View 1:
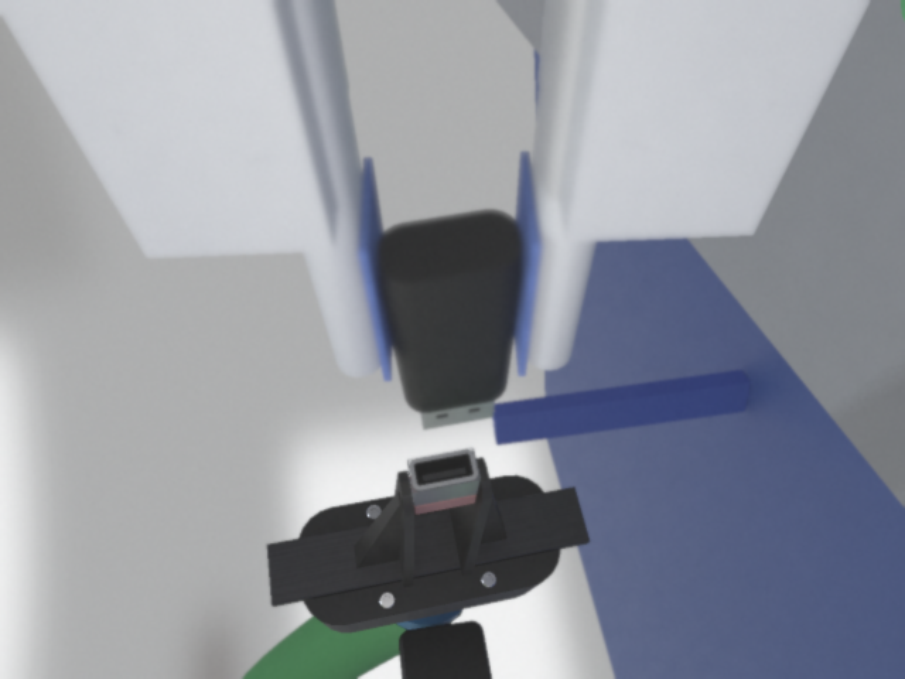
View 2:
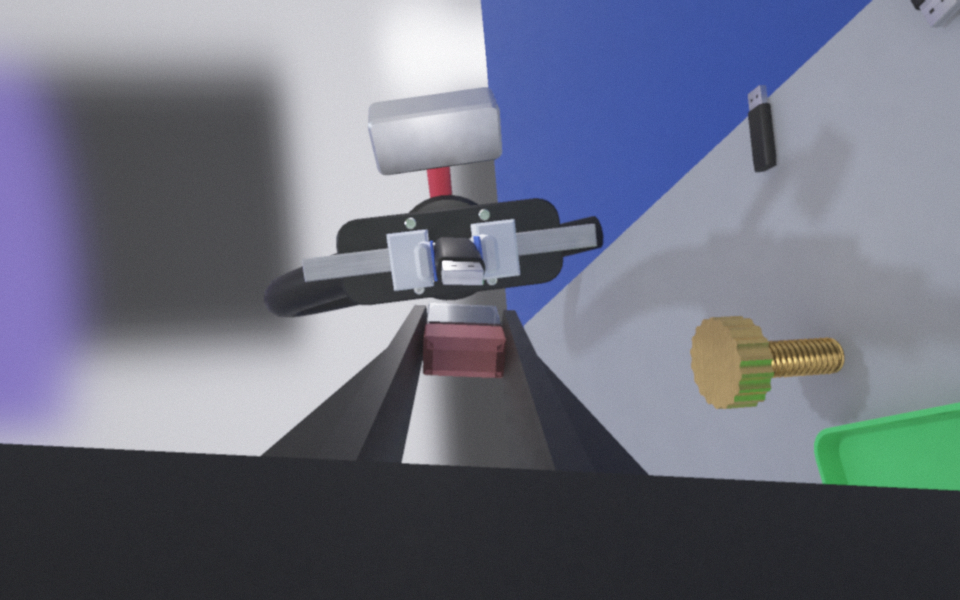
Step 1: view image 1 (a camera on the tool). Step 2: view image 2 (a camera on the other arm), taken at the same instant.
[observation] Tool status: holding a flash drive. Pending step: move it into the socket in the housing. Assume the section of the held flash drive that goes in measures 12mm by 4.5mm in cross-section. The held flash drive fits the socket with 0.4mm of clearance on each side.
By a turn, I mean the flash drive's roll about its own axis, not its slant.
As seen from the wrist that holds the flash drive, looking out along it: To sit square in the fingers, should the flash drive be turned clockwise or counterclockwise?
Clockwise

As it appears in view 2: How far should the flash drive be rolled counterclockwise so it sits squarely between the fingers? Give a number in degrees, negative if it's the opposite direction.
9

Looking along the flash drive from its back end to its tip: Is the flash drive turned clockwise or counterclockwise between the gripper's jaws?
Counterclockwise
